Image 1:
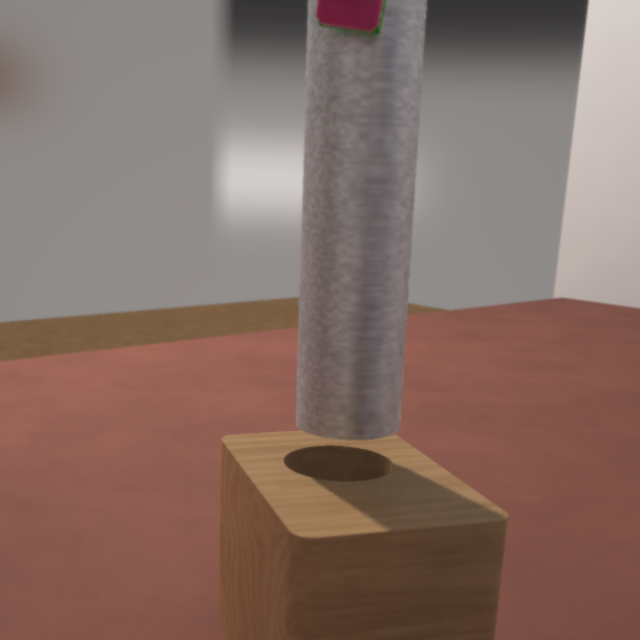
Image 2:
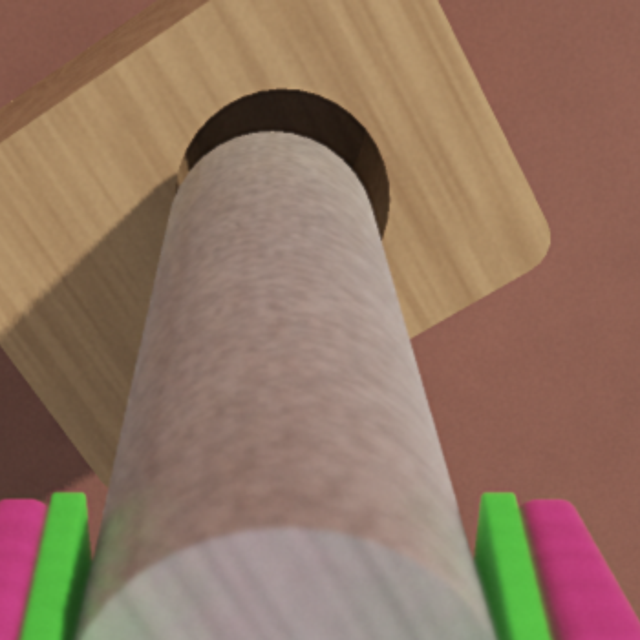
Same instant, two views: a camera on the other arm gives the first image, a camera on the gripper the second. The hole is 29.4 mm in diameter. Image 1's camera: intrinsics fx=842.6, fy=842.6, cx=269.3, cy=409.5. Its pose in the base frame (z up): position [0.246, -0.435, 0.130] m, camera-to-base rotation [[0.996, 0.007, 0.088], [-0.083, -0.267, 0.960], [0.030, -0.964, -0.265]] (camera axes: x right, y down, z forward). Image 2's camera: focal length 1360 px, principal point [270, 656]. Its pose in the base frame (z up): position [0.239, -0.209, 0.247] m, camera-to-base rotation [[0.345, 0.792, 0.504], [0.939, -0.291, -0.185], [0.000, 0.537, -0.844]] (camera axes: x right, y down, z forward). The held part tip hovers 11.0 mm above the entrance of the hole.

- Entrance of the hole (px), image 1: [338, 462]
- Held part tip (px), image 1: [347, 425]
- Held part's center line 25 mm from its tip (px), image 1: [351, 330]
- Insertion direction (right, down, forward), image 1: [-0.03, 0.96, 0.26]
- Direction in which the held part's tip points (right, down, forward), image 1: [-0.02, 0.97, 0.25]
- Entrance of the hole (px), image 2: [282, 203]
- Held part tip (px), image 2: [271, 241]
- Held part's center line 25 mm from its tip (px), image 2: [272, 299]
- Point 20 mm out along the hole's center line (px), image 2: [283, 244]
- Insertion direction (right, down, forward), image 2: [0.00, -0.54, 0.84]
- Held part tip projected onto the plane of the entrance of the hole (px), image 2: [271, 218]
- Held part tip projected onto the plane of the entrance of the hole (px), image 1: [345, 465]
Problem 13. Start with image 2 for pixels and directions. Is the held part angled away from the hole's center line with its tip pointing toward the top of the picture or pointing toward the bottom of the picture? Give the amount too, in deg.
1° down
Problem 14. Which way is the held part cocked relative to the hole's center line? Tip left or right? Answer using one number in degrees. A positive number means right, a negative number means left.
0
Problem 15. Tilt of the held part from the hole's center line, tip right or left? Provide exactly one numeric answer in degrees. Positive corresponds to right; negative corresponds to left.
0
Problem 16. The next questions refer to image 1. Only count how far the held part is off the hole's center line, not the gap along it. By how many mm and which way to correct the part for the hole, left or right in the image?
1.8 mm left
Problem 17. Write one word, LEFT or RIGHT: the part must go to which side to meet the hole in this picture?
LEFT
